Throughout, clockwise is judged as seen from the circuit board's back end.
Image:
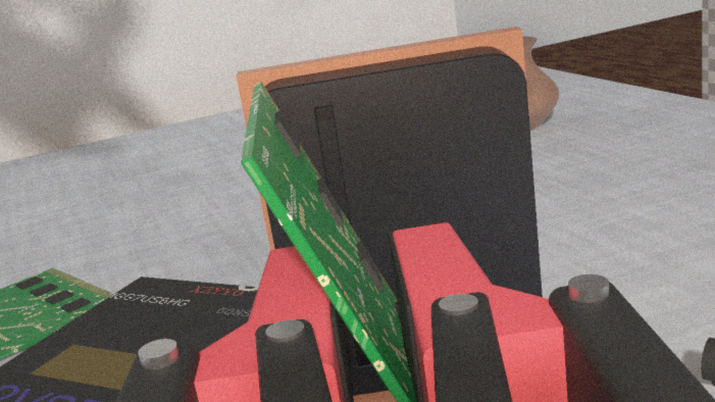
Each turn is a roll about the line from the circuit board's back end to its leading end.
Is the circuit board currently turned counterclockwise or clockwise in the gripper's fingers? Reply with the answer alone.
Counterclockwise
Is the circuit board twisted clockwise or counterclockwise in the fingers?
Counterclockwise
